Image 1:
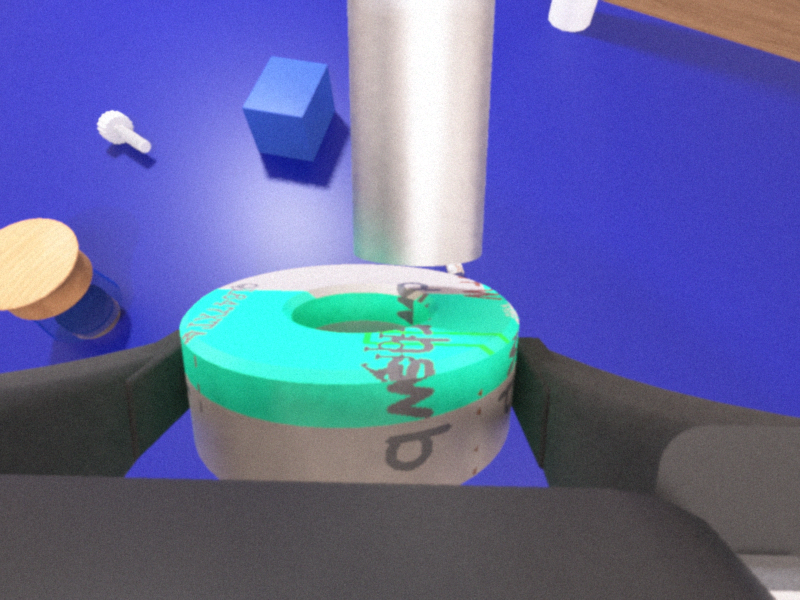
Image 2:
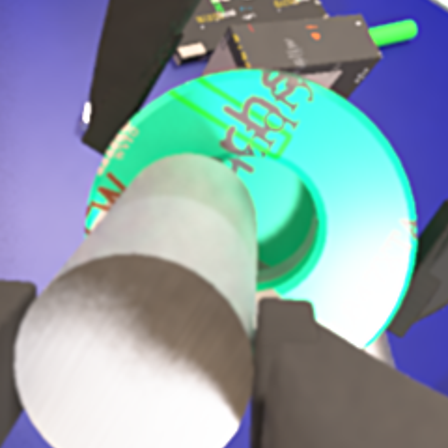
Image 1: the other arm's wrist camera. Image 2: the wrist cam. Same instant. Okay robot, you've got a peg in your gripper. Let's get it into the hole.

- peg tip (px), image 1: (417, 251)
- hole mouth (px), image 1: (361, 304)
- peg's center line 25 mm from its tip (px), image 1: (418, 144)
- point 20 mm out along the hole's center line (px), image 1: (360, 223)
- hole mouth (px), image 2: (249, 227)
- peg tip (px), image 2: (188, 222)
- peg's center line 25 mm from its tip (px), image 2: (178, 249)
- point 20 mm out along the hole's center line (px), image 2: (247, 245)
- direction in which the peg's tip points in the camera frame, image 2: [0.04, -0.21, 0.98]
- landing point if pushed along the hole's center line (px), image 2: (192, 212)
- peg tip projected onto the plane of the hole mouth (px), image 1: (416, 300)

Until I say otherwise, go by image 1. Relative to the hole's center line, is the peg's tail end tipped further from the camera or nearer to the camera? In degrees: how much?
further, 1 degree

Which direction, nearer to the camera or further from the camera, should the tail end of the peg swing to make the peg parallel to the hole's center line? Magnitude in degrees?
nearer, 1 degree

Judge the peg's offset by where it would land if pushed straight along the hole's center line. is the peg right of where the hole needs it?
yes

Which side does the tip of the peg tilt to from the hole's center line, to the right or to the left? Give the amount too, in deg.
right, 1 degree

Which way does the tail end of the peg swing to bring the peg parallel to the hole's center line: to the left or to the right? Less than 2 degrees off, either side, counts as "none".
none

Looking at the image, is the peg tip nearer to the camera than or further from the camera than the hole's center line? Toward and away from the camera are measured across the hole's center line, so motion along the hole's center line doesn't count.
further

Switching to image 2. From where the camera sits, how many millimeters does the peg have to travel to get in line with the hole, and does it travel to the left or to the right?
13.6 mm, to the right

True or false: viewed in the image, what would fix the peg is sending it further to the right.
True
